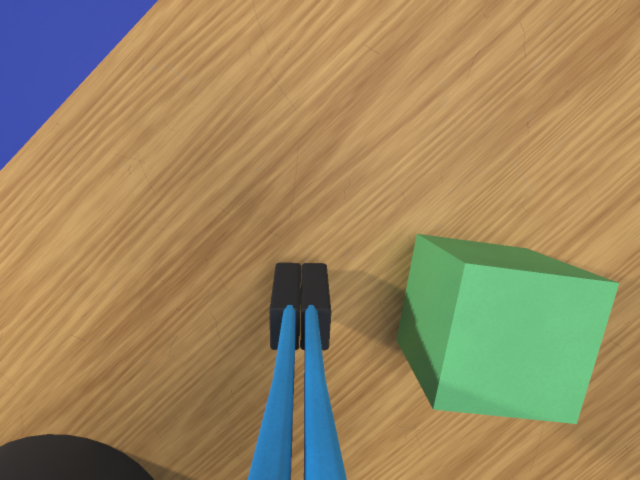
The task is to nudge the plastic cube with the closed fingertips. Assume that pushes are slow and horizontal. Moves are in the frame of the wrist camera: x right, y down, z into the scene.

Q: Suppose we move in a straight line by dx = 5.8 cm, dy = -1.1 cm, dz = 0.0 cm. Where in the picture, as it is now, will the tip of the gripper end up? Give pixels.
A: [447, 254]

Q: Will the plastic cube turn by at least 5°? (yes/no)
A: yes

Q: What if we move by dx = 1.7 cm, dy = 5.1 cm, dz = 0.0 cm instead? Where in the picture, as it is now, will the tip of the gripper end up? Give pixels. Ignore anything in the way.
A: [344, 409]
